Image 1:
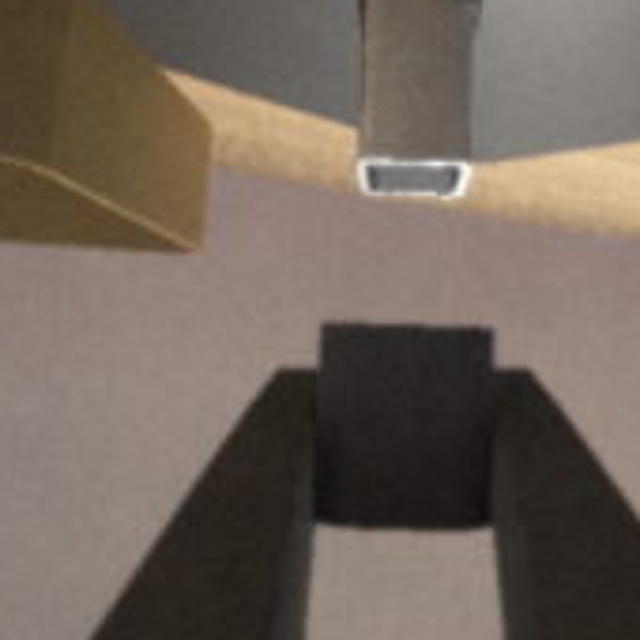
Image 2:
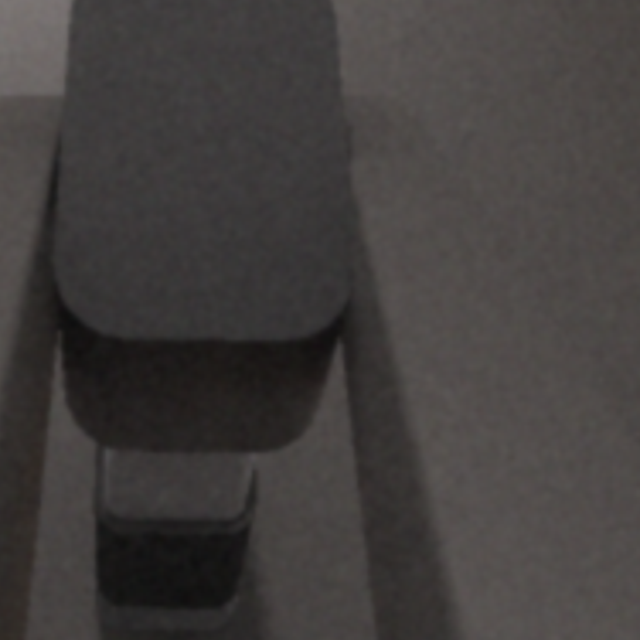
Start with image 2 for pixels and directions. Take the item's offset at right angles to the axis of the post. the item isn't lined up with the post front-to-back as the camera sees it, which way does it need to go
back, away from the camera
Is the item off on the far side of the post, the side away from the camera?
No
